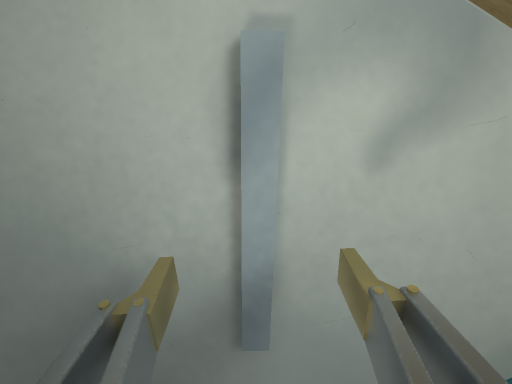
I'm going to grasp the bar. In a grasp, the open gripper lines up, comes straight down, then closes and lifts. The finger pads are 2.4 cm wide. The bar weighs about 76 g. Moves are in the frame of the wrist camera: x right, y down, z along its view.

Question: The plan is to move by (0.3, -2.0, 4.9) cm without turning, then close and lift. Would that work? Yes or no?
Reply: Yes

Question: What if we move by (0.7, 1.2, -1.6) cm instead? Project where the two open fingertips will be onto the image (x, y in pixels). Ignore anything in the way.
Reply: (181, 304) and (361, 296)

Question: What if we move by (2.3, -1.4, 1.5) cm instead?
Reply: (220, 243) and (368, 236)
